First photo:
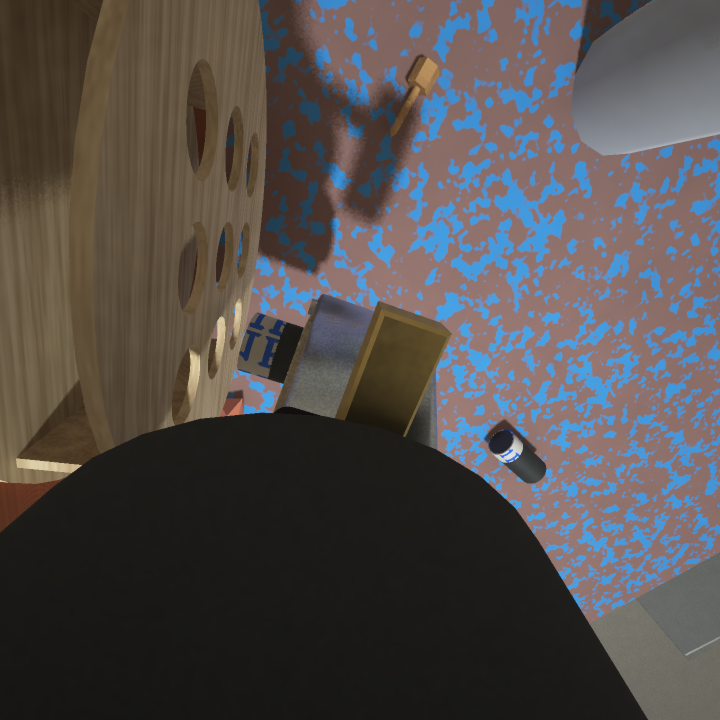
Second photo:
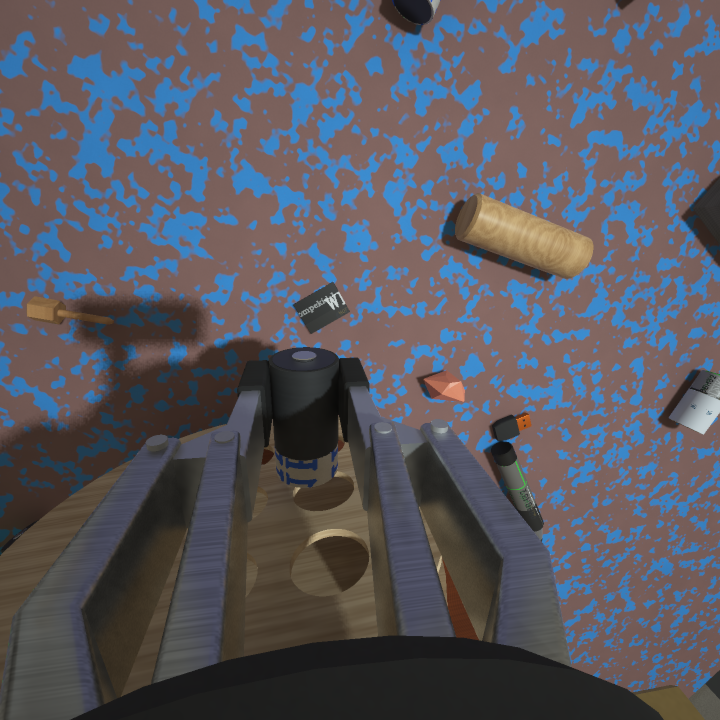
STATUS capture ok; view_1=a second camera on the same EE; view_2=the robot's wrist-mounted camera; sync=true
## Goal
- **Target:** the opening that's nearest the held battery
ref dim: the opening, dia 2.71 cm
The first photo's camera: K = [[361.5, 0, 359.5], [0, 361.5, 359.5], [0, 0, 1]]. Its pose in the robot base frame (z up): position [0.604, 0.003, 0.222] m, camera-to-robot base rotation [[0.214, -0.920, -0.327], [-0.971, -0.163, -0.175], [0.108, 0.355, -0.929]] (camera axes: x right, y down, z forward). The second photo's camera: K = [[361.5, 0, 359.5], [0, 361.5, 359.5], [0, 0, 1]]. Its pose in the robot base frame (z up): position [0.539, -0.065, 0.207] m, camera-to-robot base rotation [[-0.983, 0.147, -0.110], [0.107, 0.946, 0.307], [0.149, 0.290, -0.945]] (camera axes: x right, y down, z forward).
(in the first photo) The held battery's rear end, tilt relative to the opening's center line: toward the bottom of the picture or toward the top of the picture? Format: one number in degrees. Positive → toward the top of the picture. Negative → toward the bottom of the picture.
-8
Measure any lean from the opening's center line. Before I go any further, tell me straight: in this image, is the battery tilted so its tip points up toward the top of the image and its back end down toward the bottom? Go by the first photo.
Yes
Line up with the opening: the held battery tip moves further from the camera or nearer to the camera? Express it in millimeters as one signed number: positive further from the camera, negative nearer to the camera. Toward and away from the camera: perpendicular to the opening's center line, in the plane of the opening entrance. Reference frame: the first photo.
2
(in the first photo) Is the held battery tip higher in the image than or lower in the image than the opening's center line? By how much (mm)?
Higher, 5 mm
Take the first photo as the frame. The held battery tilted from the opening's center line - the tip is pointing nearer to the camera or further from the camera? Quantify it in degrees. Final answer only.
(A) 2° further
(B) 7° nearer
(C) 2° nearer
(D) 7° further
A
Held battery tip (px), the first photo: (247, 341)
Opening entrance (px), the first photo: (217, 347)
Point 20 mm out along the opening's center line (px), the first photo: (265, 355)
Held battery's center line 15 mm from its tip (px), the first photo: (281, 352)
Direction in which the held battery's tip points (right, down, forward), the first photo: [-0.94, -0.31, -0.14]
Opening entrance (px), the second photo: (323, 489)
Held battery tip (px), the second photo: (307, 467)
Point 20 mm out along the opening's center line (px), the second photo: (316, 449)
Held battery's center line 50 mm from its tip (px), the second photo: (304, 358)
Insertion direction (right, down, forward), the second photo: [0.11, 0.95, 0.31]
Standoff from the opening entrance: 12 mm
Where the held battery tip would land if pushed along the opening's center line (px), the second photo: (311, 491)
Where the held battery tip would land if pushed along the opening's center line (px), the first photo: (218, 336)
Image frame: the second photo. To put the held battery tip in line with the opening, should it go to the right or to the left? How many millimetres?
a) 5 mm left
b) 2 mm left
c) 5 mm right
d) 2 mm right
c
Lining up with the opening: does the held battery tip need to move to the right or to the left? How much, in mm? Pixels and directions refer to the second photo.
Right, 5 mm
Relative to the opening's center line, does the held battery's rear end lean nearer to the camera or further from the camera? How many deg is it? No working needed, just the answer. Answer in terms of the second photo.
Nearer, 5°
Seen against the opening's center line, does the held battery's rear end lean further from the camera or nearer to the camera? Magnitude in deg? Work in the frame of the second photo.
Nearer, 5°
